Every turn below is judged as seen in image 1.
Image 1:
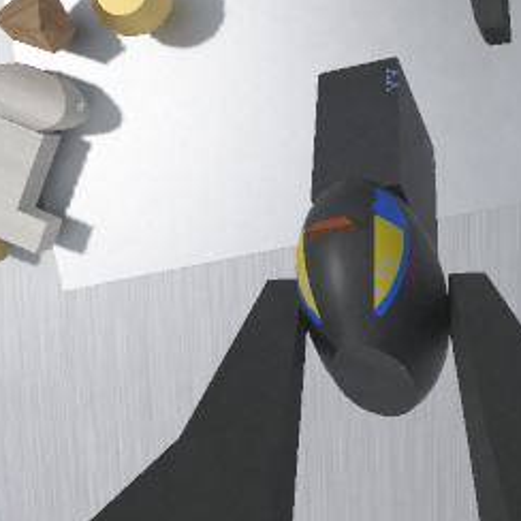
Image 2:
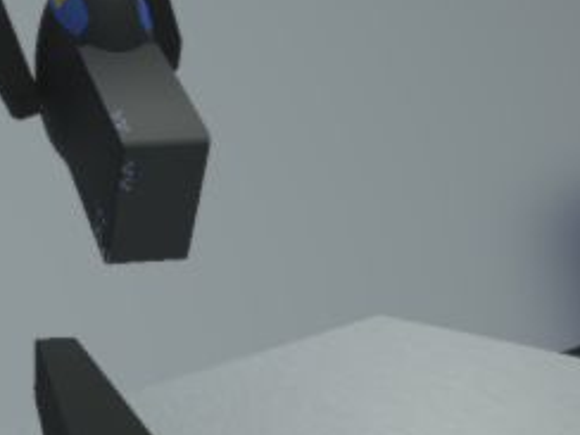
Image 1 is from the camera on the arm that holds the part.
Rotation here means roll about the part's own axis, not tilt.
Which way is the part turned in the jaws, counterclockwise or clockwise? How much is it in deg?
16.2° counterclockwise
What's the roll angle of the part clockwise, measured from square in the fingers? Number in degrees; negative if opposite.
-16.2
